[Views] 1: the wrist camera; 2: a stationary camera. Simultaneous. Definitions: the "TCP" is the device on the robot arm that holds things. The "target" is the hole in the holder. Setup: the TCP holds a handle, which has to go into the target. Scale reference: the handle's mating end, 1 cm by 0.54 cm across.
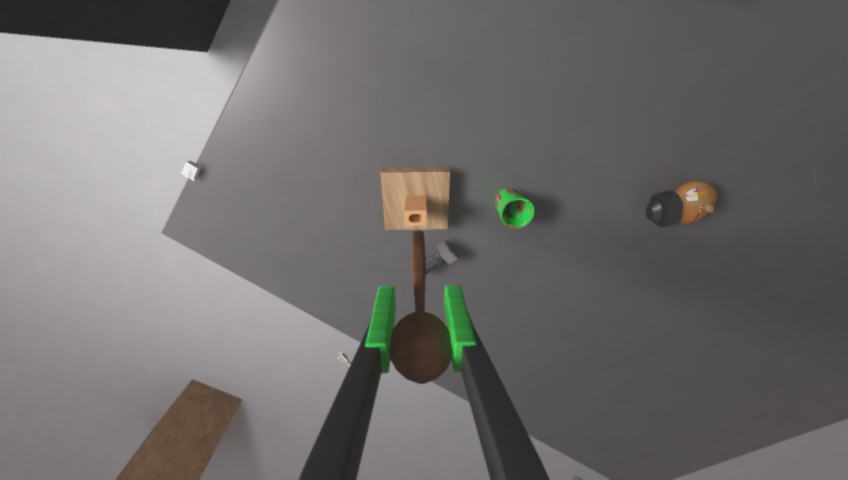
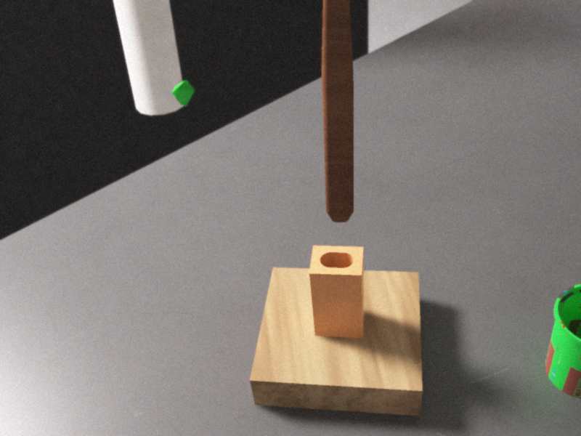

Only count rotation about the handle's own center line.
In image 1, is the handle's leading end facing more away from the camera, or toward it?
away
